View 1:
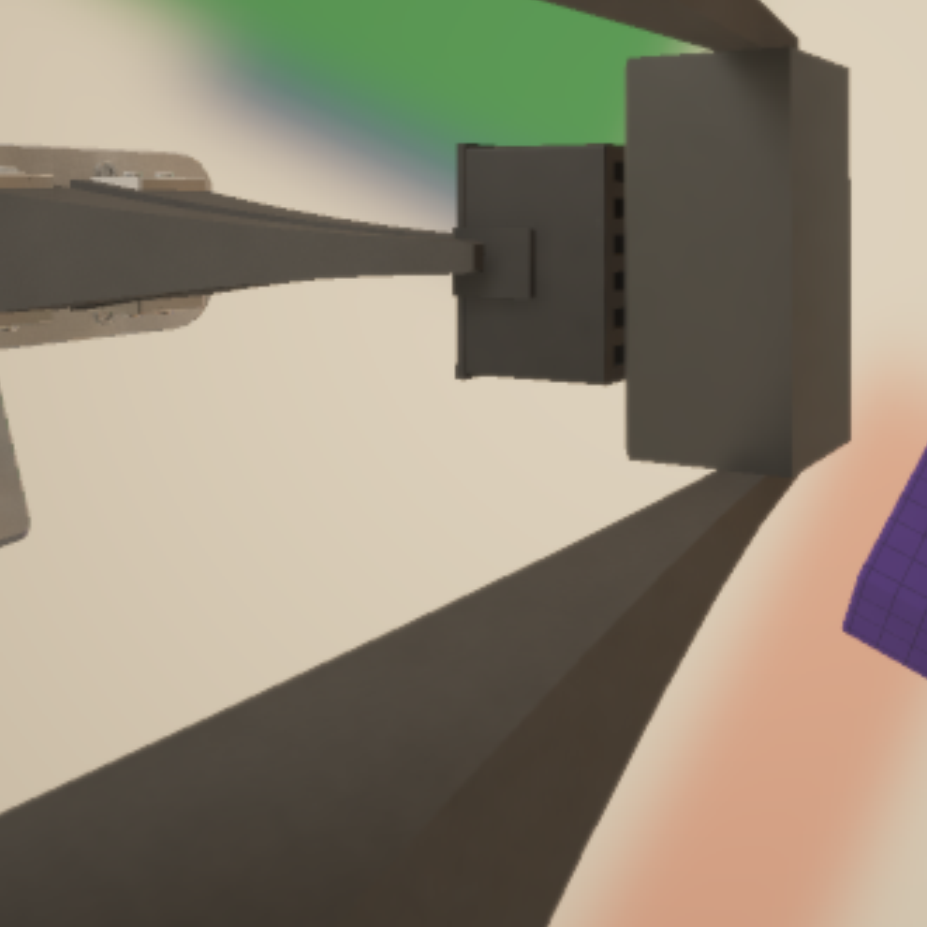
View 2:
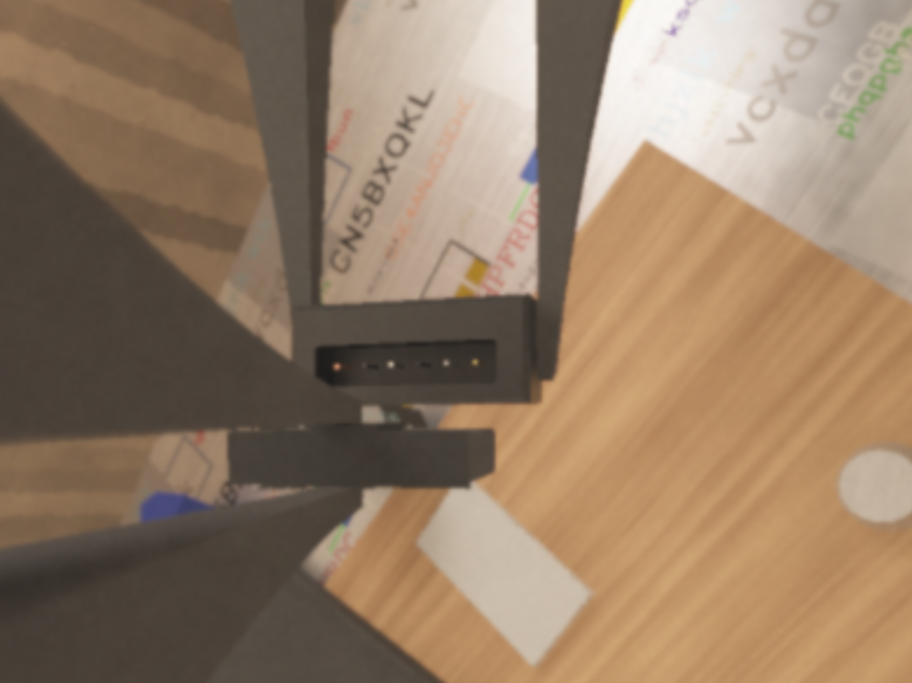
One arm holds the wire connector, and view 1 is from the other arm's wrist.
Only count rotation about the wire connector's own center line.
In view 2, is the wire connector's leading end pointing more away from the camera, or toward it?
Away
